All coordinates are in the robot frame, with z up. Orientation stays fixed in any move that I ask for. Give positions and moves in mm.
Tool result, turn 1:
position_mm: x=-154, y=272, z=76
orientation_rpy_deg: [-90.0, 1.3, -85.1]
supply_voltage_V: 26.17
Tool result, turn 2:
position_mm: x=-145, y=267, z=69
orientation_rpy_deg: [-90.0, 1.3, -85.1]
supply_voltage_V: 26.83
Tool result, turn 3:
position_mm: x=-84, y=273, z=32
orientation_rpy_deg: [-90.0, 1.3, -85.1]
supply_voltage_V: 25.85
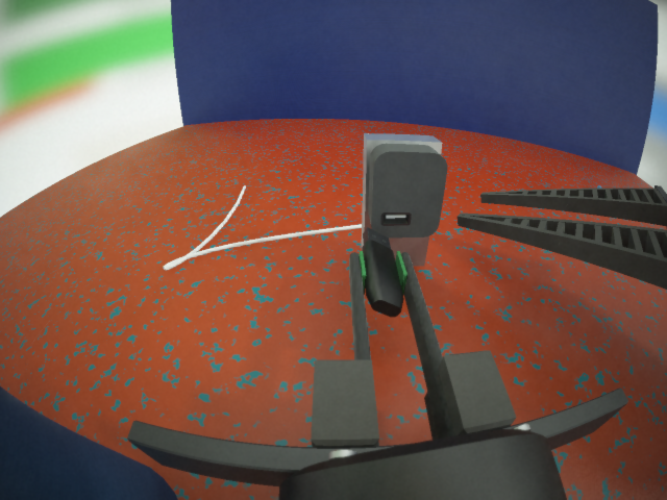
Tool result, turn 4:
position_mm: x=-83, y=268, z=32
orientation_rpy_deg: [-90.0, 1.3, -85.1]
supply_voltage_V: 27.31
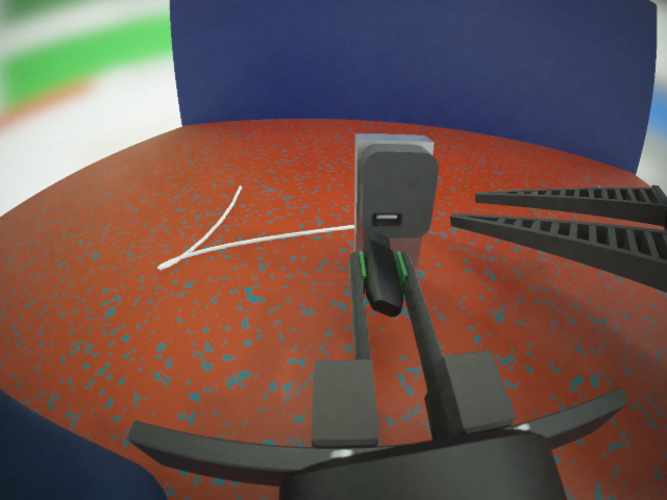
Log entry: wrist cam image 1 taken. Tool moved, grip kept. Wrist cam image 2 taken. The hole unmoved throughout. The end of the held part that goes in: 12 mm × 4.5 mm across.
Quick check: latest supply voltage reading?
27.31 V
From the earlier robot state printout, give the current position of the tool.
x=-83, y=268, z=32
